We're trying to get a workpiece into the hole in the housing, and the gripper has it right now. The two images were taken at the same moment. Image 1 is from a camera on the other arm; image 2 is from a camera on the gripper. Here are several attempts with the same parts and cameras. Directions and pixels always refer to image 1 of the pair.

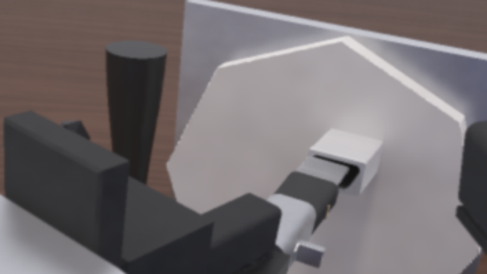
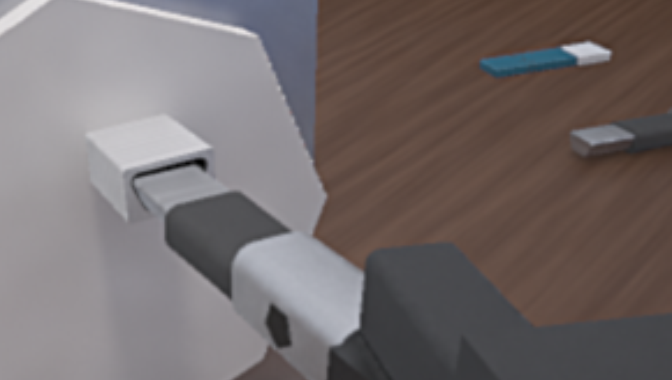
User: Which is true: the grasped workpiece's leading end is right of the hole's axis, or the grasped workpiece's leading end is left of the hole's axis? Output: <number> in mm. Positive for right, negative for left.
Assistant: -1.7
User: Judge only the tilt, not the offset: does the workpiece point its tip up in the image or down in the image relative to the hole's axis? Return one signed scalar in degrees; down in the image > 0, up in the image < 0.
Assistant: 0
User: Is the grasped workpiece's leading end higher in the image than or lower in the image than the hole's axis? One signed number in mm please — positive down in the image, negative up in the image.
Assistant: -1.1
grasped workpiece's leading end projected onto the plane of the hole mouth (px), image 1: [328, 168]

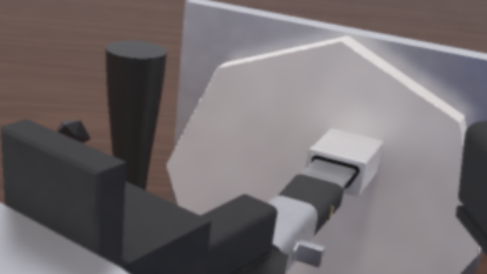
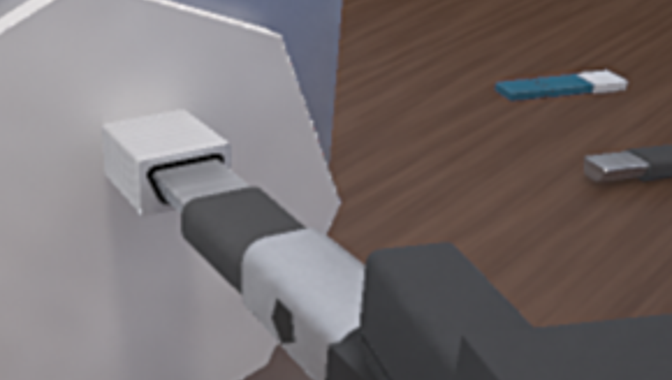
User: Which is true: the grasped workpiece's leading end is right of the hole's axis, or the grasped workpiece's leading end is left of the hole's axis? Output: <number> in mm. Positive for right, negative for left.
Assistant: 0.0
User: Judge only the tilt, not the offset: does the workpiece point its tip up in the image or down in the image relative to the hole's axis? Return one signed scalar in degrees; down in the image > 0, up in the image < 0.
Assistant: 0
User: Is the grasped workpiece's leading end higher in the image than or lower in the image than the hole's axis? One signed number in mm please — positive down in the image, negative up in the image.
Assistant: 0.0
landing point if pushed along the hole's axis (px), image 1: [333, 173]
